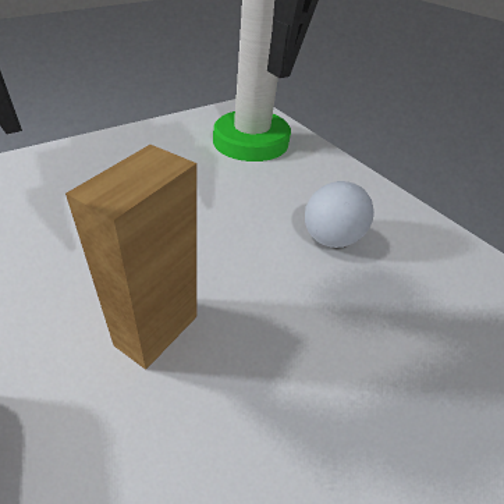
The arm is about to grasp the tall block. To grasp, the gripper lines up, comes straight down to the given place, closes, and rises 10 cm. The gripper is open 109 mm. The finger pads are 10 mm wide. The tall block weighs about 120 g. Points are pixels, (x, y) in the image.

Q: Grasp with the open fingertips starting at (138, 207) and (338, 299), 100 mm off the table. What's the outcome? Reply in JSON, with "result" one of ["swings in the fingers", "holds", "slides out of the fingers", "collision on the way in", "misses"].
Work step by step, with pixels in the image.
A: Way in: a finger hits the tall block at (124, 171).
Answer: {"result": "collision on the way in"}
